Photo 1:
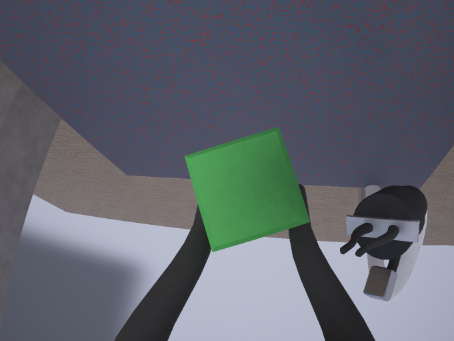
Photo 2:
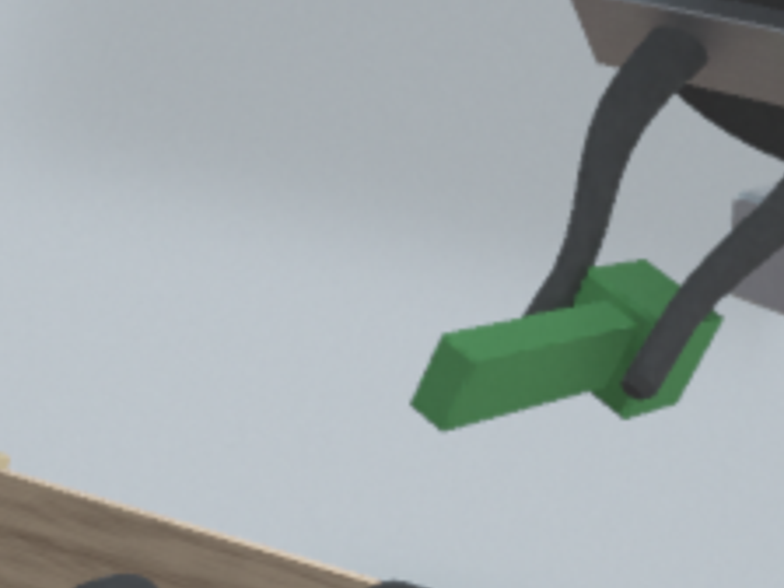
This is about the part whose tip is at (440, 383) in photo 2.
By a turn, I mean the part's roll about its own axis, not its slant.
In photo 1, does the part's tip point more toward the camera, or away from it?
away
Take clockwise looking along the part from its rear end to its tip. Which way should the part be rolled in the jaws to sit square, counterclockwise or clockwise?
clockwise
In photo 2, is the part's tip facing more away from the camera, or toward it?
toward
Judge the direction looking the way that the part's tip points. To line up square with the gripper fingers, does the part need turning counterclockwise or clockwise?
clockwise
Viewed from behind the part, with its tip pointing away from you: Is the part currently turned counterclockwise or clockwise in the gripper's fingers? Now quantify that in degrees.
counterclockwise, 18.8°
